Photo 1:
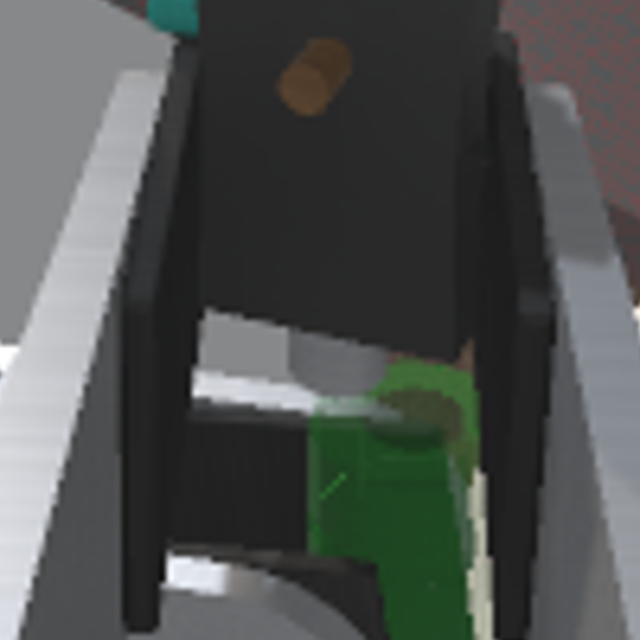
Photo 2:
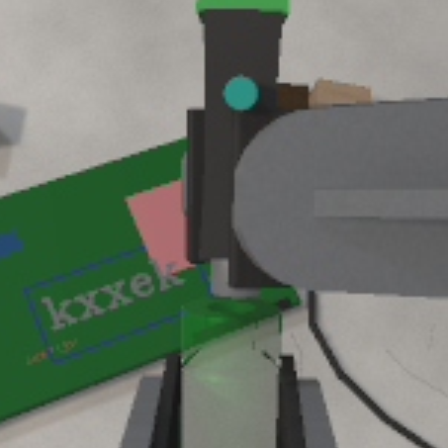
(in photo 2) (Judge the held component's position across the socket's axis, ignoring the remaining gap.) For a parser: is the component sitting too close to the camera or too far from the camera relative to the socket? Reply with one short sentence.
It is too close to the camera.

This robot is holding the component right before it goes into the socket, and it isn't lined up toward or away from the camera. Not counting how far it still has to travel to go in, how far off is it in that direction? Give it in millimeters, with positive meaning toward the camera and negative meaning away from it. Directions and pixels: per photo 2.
+4.9 mm

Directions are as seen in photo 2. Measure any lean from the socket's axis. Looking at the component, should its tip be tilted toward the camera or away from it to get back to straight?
away
